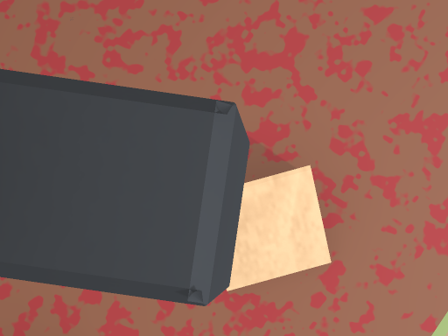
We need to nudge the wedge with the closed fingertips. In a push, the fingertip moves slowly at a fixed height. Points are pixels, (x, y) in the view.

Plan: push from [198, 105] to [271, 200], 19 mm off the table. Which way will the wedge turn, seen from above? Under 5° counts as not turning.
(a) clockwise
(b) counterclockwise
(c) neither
a
